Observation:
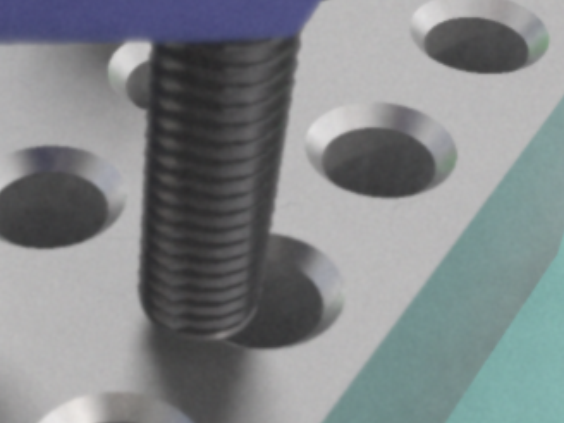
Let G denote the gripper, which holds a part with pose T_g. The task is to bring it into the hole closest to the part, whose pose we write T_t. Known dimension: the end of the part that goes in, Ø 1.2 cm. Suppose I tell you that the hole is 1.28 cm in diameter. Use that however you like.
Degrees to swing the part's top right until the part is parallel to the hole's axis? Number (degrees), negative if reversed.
-3
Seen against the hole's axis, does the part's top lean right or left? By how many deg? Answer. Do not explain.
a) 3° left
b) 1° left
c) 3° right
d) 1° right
c
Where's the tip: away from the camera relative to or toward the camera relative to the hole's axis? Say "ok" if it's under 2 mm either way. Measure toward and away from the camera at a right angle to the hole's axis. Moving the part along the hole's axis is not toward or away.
Toward
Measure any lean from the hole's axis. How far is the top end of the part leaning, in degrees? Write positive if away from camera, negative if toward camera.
-4°
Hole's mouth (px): (261, 288)
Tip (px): (198, 298)
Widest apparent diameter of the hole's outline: 127 px
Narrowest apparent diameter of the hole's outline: 89 px
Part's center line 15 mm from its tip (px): (210, 184)
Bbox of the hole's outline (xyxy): [198, 245, 325, 334]
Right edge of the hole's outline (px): (325, 291)
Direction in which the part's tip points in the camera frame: [-0.07, 0.56, 0.83]
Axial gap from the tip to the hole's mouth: 2.2 mm
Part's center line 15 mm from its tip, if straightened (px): (200, 175)
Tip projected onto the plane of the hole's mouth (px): (197, 315)
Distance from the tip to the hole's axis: 7.4 mm
